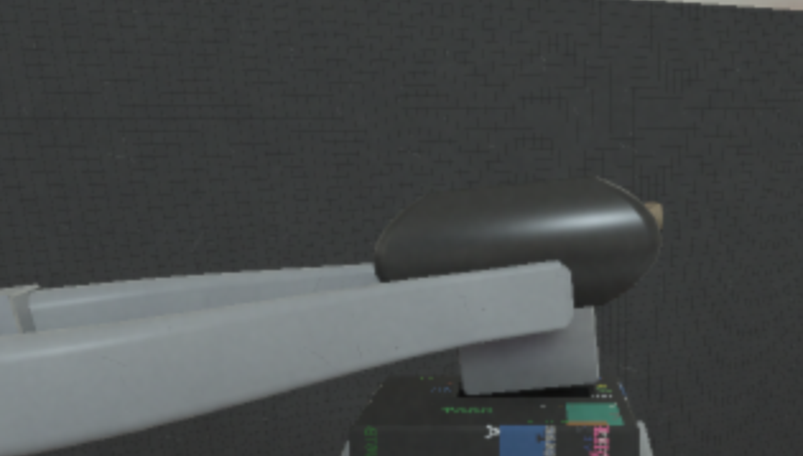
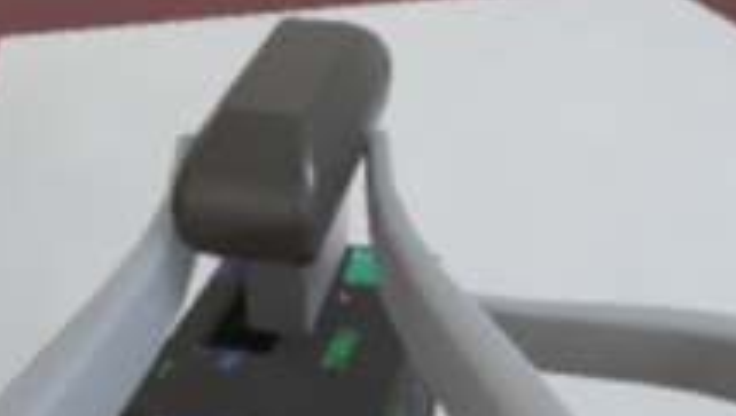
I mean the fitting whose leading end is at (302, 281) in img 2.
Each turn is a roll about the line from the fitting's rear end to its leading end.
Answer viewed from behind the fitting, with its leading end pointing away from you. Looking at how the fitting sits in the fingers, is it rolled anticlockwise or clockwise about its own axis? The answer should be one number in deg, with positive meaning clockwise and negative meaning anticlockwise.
15
